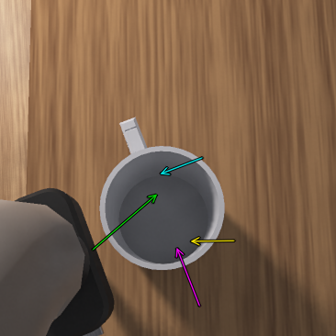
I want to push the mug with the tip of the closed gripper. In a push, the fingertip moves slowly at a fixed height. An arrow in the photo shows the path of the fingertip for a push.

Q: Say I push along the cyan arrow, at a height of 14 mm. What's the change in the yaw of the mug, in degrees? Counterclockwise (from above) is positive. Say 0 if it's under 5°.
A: 20
